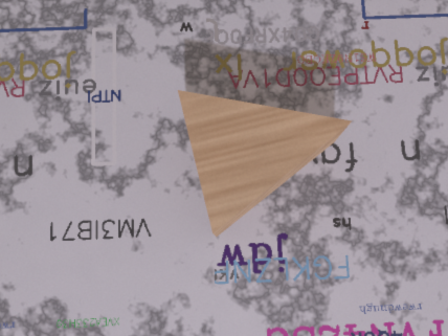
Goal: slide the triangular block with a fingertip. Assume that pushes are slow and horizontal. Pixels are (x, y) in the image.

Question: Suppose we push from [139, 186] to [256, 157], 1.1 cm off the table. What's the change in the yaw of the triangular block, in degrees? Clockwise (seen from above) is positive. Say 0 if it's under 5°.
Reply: 0
